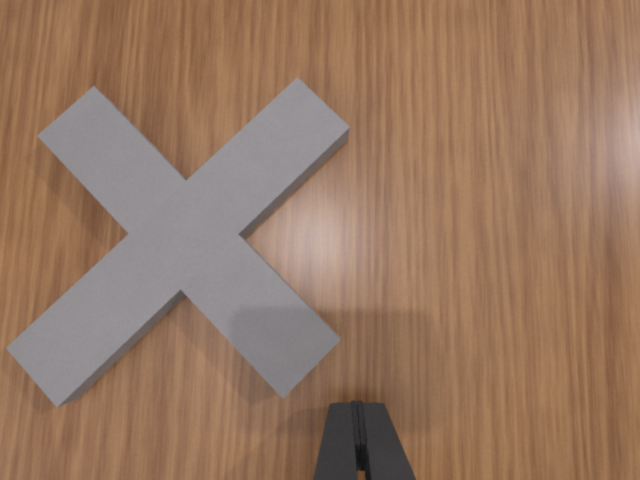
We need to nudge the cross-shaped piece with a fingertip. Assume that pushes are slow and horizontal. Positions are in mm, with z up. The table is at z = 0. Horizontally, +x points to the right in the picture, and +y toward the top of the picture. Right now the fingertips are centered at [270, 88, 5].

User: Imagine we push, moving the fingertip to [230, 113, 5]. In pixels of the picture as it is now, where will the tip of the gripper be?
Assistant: [234, 335]

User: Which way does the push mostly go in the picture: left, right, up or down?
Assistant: left

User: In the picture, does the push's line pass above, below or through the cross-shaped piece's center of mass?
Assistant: Below it

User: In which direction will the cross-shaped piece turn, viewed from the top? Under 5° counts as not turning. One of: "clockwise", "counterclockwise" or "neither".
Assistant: clockwise
